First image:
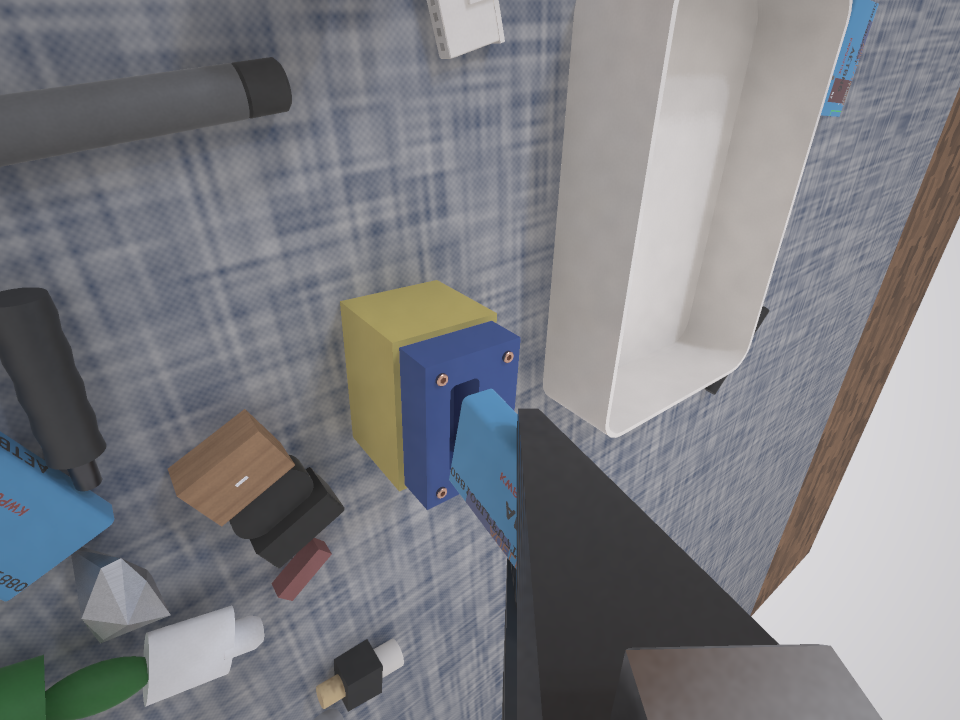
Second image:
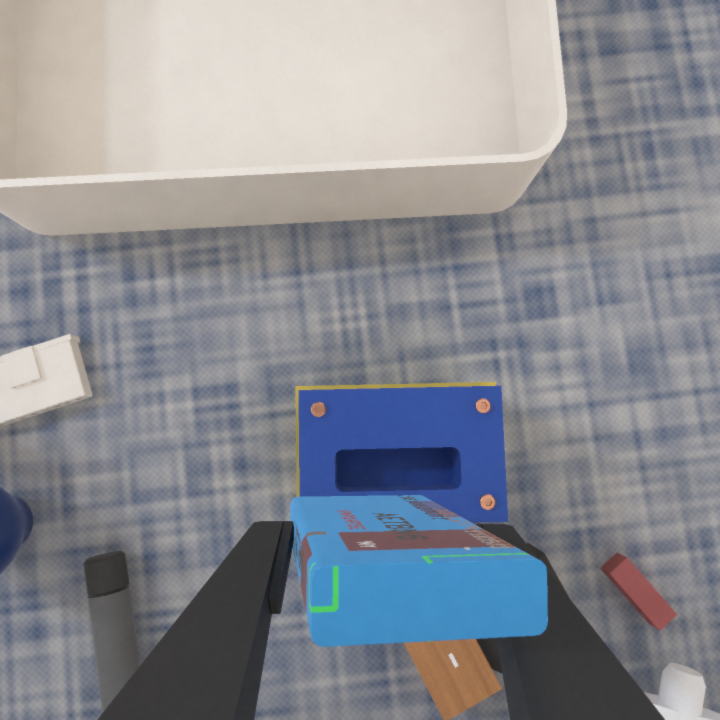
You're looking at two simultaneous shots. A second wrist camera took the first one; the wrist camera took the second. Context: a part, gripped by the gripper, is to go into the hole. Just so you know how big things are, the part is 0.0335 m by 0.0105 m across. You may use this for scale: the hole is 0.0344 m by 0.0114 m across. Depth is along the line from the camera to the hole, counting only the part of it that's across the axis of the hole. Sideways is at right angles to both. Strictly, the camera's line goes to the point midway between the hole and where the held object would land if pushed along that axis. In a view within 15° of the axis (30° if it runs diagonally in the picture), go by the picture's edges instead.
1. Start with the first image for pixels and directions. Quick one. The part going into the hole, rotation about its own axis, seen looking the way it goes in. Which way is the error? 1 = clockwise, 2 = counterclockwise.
1
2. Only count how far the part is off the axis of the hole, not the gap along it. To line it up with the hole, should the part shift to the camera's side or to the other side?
the other side
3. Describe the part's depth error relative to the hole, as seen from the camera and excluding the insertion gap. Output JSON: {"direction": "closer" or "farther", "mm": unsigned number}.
{"direction": "closer", "mm": 14.8}
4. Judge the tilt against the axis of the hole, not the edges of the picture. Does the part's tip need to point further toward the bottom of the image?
Yes
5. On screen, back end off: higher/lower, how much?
Lower, 7°
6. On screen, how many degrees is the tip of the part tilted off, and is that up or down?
7°, up
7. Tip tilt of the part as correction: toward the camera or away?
As correction, the tip should be tilted 5° away from the camera.
